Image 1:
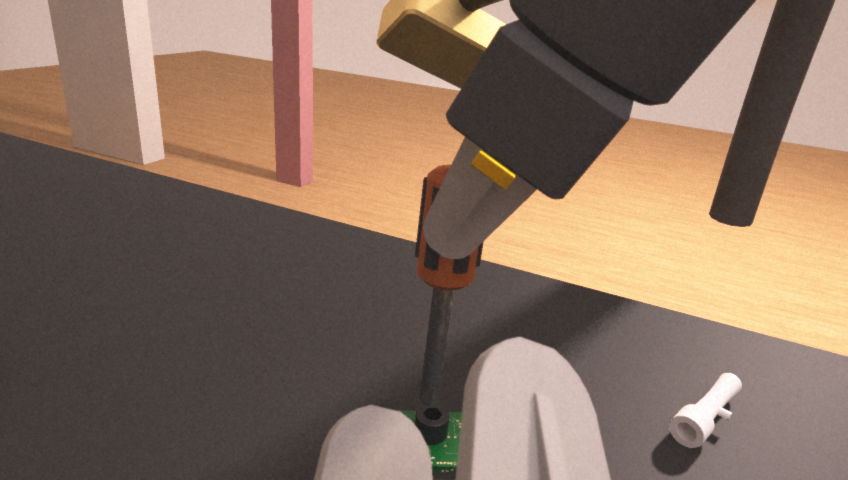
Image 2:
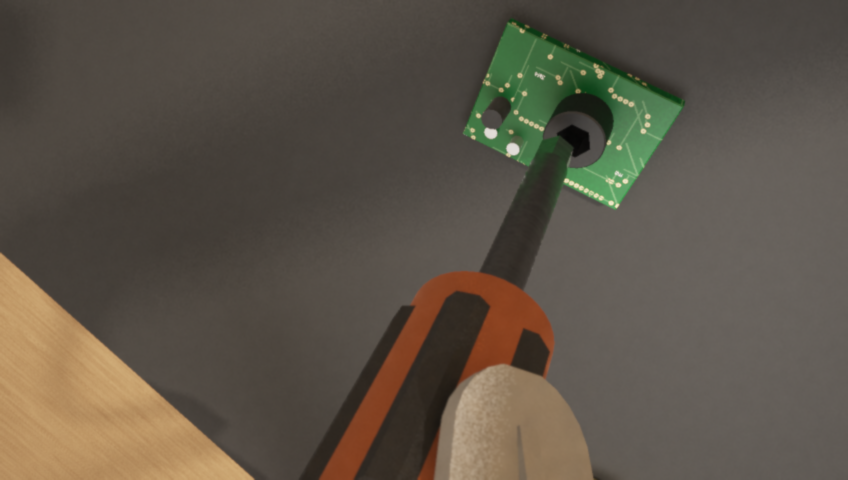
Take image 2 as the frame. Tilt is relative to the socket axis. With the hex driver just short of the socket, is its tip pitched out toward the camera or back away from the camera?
Back away from the camera
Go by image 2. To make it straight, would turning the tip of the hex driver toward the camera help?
Yes
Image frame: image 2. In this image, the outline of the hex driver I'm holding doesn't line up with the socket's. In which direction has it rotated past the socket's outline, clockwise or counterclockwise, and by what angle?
Clockwise, 17°.
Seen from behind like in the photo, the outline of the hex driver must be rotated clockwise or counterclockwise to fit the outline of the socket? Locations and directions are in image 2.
counterclockwise
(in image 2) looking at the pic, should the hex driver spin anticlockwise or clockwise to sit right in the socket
anticlockwise
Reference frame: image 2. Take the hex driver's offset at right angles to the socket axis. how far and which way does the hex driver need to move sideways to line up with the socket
2.9 mm right
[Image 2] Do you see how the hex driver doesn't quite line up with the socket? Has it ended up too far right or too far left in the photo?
It's ended up too far left.
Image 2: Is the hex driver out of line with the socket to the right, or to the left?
left
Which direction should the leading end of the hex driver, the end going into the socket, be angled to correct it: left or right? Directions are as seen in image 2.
right
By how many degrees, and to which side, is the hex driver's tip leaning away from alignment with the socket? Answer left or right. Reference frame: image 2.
2 degrees, left
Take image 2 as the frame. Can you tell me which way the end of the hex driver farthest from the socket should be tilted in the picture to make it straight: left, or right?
Left
